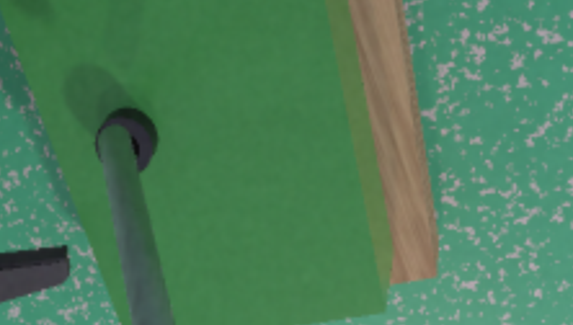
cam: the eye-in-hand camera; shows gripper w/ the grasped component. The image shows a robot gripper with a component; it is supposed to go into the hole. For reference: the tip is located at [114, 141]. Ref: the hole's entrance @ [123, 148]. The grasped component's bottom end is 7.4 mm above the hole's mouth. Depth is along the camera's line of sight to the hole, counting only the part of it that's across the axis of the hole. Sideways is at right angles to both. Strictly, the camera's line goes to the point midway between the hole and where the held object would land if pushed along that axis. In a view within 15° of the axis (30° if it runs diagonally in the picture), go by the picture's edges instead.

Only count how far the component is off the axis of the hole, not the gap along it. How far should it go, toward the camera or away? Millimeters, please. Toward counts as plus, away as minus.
-4.2 mm
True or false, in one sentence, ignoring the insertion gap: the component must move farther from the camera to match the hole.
True, it must move farther from the camera.
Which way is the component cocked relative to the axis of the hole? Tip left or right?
Left
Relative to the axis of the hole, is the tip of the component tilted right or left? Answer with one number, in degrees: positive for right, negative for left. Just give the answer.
-17
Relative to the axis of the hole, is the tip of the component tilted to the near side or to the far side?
Far side
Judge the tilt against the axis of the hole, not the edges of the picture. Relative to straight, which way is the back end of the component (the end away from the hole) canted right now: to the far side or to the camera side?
Camera side
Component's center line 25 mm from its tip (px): [127, 200]
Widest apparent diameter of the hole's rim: 35 px
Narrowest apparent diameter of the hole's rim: 31 px
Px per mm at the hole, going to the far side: 4.5
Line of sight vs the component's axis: 24 degrees
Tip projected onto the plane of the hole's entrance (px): [123, 125]
